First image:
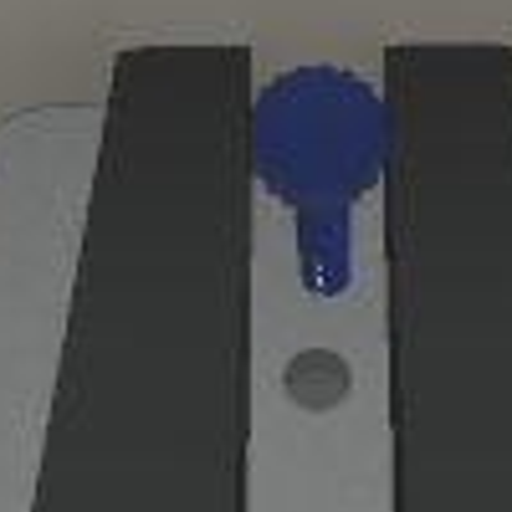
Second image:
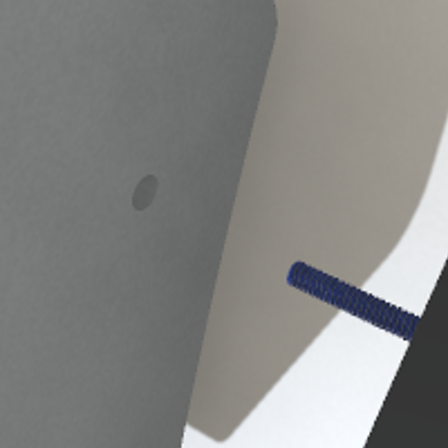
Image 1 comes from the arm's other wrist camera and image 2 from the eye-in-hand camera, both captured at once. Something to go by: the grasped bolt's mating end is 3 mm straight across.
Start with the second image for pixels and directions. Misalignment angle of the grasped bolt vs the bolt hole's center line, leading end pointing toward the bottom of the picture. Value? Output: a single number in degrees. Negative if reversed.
1
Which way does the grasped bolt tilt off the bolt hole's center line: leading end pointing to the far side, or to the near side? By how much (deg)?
Far side, 1 degree
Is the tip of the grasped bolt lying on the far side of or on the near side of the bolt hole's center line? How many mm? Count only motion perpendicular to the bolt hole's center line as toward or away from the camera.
Far side, 0.3 mm
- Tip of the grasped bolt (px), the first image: [326, 275]
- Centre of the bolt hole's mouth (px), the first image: [317, 379]
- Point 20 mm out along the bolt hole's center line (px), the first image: [316, 284]
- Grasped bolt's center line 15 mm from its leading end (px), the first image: [320, 189]
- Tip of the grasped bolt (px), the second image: [294, 272]
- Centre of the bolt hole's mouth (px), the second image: [145, 192]
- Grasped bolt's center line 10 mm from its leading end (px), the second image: [372, 309]
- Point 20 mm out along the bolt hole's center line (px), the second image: [284, 262]
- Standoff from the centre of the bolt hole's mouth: 21.4 mm
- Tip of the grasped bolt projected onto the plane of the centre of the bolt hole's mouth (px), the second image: [144, 197]
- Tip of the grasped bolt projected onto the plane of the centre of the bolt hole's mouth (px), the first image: [326, 378]
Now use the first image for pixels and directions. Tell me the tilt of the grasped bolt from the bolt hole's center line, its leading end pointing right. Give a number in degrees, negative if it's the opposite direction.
1
